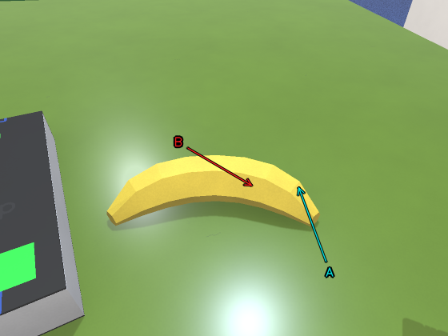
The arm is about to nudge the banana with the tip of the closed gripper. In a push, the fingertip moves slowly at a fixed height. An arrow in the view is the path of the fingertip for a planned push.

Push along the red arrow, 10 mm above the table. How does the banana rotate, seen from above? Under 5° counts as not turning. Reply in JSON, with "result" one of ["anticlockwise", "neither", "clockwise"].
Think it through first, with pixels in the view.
The push goes from (187, 148) to (251, 185).
In the view, it goes mostly right.
The center of mass is at (215, 186).
The push's line passes above the center of mass.
Pushing right, above the center of mass, turns it clockwise.
Answer: {"result": "clockwise"}
